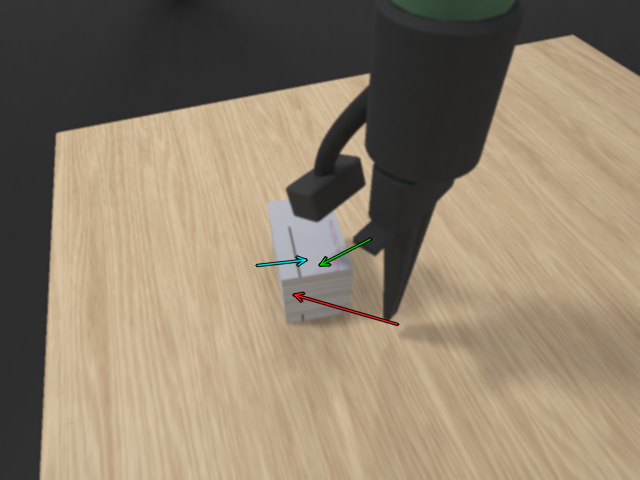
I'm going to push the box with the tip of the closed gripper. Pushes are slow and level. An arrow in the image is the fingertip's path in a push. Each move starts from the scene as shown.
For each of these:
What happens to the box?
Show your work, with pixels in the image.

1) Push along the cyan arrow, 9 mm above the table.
Center of mass: (308, 257)
Path: (257, 265) to (305, 260)
Looking along the push, its line passes 15 mm left of the center of mass.
Pushing on the left turns it clockwise.
Answer: It slides, and turns clockwise by about 30° (seen from above).

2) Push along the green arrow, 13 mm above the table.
Center of mass: (308, 257)
Path: (370, 239) to (320, 264)
Looking along the push, its line passes 1 mm left of the center of mass.
That leaves almost no lever to turn it.
Answer: It slides along with almost no turn.
